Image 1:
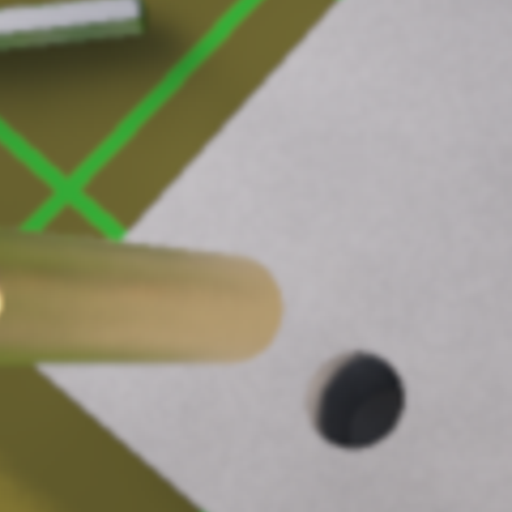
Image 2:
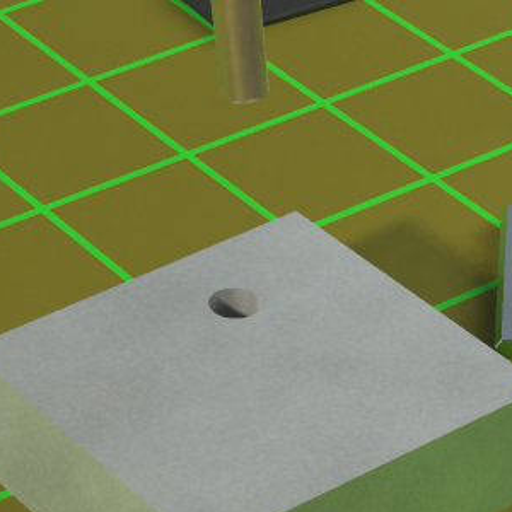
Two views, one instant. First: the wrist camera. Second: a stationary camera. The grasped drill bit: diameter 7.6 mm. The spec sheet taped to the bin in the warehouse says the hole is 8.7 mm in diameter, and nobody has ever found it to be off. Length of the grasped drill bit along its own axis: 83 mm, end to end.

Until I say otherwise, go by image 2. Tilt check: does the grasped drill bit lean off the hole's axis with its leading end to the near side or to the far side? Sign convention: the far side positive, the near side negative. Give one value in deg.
-13
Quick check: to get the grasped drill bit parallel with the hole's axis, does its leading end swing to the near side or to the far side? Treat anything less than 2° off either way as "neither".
Far side
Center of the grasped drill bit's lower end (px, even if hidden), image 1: (236, 309)
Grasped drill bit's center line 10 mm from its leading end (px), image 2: (239, 34)
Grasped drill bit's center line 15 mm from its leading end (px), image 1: (132, 303)
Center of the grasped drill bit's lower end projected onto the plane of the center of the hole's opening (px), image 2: (238, 298)
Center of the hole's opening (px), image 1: (355, 400)
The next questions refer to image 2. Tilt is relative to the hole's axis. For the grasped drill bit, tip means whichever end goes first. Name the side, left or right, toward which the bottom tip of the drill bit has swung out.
right
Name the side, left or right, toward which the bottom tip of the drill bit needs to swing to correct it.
left
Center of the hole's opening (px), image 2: (234, 303)
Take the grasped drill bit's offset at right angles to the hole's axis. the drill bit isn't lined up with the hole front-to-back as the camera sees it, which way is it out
back, away from the camera
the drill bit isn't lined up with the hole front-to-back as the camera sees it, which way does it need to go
forward, toward the camera
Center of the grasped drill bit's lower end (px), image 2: (245, 97)
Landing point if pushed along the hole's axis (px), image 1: (338, 396)
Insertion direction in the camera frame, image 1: [0.01, 0.22, 0.97]
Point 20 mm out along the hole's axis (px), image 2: (238, 199)
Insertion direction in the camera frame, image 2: [0.00, 0.77, 0.64]
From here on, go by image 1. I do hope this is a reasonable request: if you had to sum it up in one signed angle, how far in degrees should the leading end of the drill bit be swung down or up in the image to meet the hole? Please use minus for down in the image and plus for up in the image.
-10°
